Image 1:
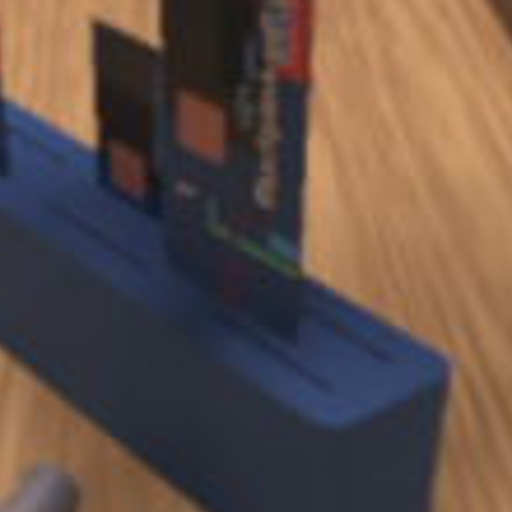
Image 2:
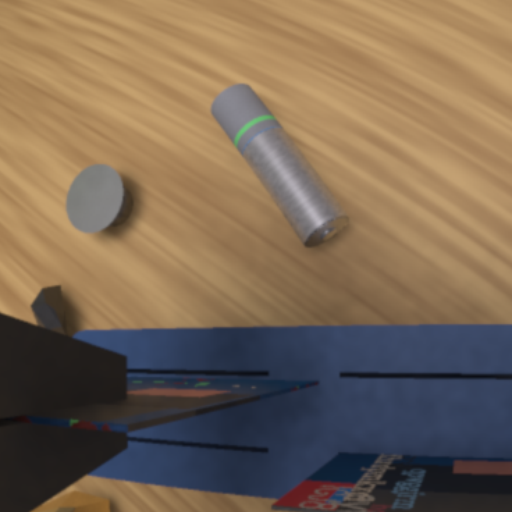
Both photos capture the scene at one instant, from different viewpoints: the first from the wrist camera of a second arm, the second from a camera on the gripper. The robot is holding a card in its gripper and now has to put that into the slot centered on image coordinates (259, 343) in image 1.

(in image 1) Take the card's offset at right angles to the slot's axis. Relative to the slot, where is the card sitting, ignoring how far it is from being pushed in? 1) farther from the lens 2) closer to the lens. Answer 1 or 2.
1

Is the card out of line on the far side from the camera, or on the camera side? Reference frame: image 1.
On the far side from the camera, 12.4 mm.

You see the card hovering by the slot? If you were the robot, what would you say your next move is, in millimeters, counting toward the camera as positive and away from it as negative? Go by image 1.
+12.4 mm

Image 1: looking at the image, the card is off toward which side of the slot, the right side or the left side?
the left side

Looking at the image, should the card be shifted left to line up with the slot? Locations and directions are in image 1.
No

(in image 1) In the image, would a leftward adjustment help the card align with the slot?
No
